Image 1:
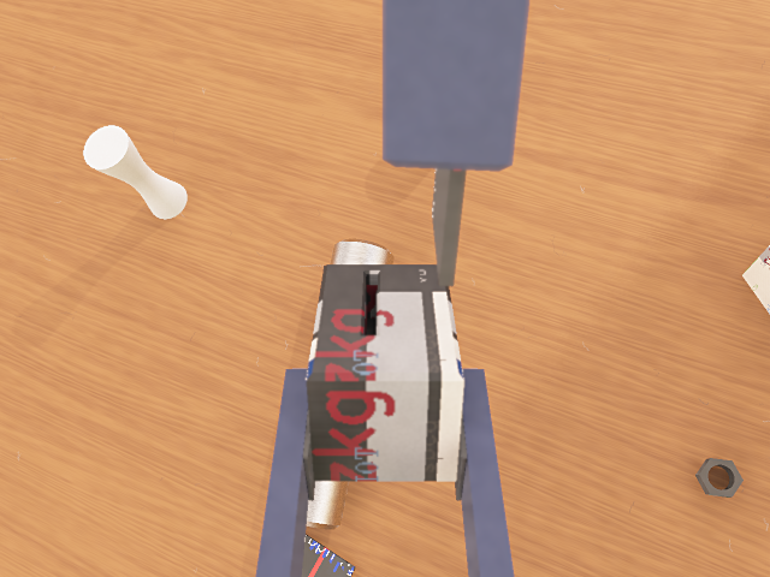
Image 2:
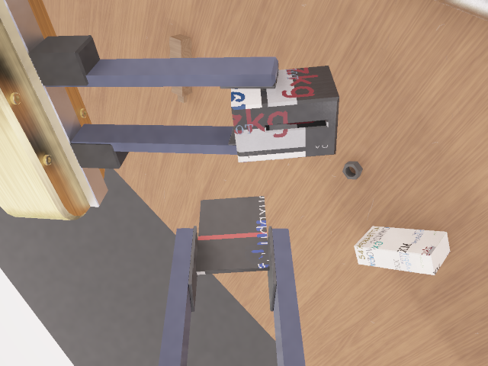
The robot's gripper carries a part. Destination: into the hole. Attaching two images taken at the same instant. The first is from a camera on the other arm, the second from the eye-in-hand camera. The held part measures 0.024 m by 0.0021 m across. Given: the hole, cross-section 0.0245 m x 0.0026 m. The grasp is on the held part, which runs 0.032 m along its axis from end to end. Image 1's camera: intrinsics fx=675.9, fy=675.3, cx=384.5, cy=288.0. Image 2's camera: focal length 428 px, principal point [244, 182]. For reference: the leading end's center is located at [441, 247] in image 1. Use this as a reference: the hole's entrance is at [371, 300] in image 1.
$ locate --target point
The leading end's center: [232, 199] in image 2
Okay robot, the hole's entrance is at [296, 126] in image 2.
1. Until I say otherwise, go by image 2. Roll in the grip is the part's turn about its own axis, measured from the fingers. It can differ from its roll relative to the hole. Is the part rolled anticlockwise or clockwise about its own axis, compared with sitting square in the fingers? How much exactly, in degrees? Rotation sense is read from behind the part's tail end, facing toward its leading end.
Anticlockwise, 5.6 degrees
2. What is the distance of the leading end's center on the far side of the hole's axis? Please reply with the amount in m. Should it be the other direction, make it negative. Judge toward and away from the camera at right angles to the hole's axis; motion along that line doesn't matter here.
0.0117
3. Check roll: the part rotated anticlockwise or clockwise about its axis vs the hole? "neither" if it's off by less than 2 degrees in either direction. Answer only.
neither
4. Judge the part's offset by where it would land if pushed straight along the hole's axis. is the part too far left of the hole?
yes
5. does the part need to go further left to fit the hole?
no
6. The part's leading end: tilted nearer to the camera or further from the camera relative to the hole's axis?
Nearer
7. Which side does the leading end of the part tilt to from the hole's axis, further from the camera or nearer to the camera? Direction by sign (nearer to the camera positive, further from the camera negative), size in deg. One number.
2.4
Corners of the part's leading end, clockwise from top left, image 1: [431, 214], [443, 214], [453, 287], [438, 286]
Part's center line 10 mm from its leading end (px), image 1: [447, 187]
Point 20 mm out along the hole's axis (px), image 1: [369, 214]
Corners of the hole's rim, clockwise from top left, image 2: [265, 126], [327, 120], [326, 126], [266, 131]
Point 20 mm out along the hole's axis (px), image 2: [302, 157]
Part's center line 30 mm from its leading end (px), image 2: [232, 266]
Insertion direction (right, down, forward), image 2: [-0.02, -0.67, 0.74]
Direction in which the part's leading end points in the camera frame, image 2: [-0.02, -0.70, 0.71]
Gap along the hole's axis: 0.0272 m
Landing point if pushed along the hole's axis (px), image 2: [232, 154]
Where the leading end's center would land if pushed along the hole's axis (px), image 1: [434, 382]
